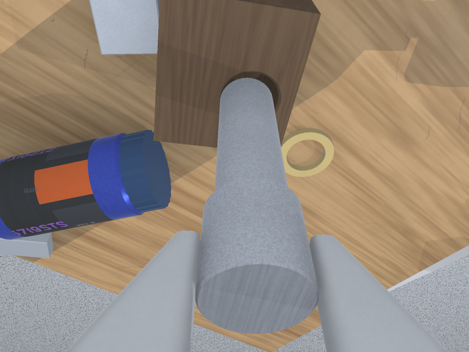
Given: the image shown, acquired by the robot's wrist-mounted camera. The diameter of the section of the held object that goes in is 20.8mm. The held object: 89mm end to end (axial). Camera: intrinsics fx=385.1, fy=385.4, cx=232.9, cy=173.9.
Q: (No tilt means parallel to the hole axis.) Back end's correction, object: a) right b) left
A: a
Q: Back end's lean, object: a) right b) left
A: b
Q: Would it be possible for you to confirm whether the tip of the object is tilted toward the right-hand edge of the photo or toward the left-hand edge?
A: It is tilted toward the right-hand edge.
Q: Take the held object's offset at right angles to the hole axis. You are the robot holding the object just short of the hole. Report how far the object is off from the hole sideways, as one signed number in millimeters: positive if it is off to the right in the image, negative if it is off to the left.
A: -1.8 mm
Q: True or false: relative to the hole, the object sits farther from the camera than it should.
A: False
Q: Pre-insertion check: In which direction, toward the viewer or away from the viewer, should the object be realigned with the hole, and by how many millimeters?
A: Away from the viewer, 1.0 mm
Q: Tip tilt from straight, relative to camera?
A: 2° away from the camera.
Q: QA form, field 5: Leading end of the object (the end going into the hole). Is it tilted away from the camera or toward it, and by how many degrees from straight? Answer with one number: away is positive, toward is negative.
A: 2°
